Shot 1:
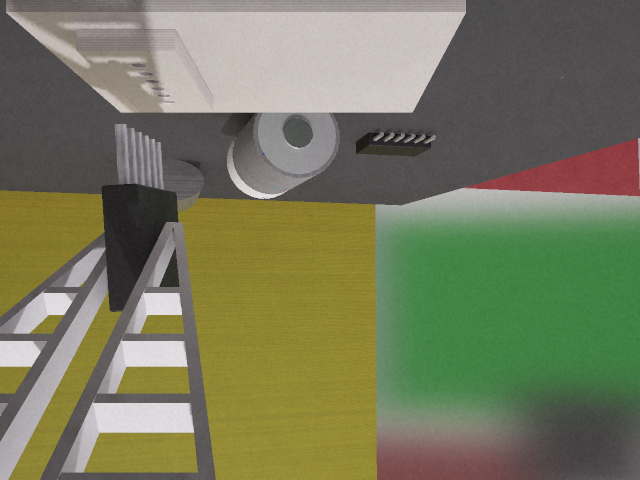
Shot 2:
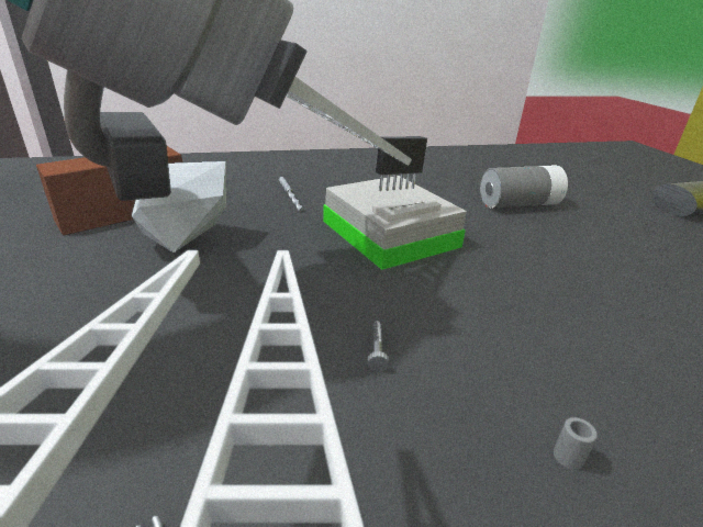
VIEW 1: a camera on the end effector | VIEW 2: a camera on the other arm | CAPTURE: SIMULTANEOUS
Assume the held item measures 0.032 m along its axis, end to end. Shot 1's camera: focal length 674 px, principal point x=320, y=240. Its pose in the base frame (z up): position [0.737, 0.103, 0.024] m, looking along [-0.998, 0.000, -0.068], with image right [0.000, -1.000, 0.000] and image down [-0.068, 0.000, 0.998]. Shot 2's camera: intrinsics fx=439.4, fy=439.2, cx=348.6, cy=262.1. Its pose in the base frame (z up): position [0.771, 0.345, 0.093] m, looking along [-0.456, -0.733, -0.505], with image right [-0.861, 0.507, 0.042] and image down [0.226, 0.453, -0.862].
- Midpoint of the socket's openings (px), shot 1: x=155, y=86
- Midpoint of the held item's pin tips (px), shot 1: x=139, y=134
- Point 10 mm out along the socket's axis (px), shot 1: x=154, y=133
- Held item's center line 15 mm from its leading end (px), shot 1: x=145, y=212
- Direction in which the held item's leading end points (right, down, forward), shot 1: [-0.06, -1.00, -0.02]
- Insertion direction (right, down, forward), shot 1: [0.00, -1.00, 0.07]
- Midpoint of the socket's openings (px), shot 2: x=407, y=205
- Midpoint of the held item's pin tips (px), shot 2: x=396, y=189
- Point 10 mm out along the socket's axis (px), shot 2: x=409, y=190
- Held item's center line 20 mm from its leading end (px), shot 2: x=401, y=157
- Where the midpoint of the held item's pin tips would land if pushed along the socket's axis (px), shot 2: x=395, y=207
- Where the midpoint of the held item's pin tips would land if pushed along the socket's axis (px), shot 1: x=141, y=70
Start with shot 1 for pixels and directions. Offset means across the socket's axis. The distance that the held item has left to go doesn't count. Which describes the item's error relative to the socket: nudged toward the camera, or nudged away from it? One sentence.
It's nudged toward the camera.
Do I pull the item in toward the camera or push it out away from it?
Push it out away from the camera, 9.7 mm.
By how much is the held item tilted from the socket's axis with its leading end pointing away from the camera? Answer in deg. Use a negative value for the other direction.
-4.2
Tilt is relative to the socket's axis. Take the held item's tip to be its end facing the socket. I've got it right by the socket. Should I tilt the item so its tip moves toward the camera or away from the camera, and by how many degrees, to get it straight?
Tip away from the camera, 4.2°
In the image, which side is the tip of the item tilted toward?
Left
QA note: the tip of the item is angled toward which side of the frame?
Left
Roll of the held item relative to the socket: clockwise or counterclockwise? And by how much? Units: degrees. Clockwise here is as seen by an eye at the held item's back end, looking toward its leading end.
0.0 degrees
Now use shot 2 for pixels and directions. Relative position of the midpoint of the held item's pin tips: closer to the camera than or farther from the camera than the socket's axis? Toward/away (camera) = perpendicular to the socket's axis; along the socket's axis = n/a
Closer
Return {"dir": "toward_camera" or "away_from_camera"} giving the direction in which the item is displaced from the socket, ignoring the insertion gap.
{"dir": "toward_camera"}
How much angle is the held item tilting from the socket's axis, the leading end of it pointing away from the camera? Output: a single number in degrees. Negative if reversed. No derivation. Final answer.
-5.9
